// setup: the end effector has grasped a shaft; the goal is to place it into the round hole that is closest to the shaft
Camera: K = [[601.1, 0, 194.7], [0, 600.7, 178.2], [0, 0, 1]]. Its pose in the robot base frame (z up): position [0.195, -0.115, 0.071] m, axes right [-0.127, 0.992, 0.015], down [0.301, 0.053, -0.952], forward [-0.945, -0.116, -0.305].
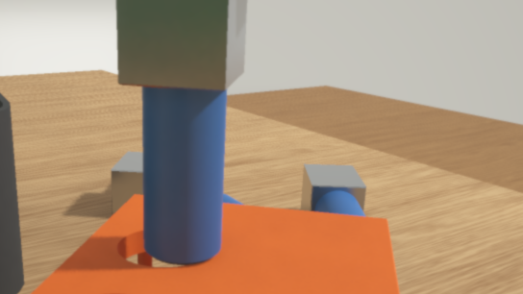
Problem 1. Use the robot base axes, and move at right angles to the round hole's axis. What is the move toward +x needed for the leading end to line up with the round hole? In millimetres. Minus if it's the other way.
-2.1
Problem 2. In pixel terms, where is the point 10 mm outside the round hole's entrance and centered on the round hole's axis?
[164, 211]
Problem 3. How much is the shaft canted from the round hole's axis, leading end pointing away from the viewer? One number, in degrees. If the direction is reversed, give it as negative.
+2
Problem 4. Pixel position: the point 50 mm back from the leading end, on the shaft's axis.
[184, 60]
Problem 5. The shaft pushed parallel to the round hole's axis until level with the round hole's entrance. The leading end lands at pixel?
[182, 250]
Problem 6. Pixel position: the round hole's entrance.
[164, 246]
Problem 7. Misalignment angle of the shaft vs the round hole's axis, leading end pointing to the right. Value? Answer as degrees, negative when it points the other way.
0
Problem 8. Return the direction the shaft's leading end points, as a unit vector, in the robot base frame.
[-0.03, -0.01, -1.00]
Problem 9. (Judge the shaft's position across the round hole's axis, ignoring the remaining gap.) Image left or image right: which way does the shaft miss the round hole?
Image right
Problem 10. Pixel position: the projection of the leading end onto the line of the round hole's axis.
[164, 244]
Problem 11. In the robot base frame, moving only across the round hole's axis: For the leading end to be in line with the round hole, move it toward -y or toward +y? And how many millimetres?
-y, 5.2 mm
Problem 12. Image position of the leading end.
[182, 249]
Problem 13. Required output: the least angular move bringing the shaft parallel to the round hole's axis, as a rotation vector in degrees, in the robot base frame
[0, -2, 0]
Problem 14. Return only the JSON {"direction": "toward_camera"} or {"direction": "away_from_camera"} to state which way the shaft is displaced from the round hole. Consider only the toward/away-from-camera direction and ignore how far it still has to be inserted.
{"direction": "toward_camera"}
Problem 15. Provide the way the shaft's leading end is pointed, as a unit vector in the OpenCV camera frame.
[-0.02, 0.94, 0.34]
